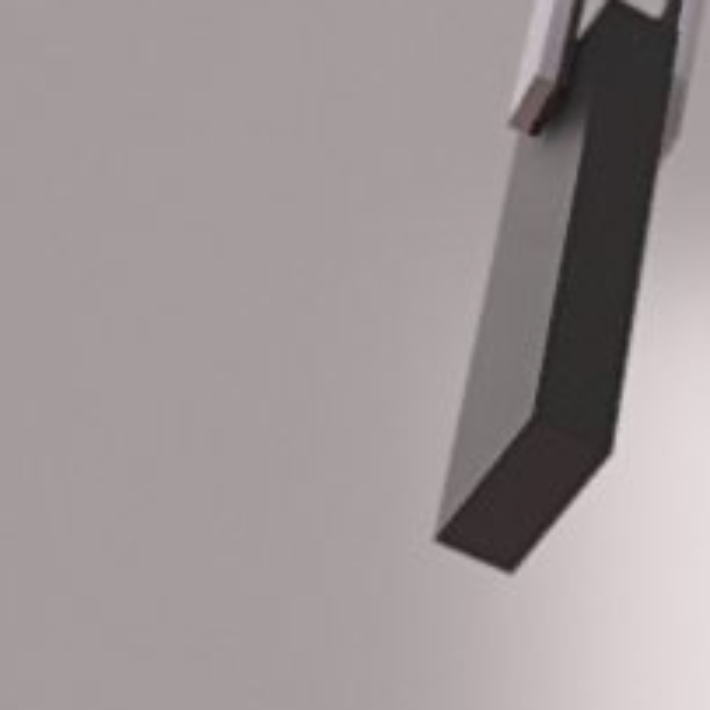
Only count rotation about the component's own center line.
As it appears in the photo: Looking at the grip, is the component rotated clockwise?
yes
